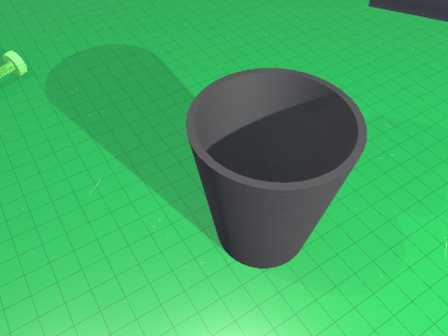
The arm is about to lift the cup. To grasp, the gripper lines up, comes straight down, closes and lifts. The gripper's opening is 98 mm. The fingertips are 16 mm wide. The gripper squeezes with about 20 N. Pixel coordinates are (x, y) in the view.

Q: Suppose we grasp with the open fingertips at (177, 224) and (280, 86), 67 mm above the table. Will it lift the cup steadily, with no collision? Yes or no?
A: Yes
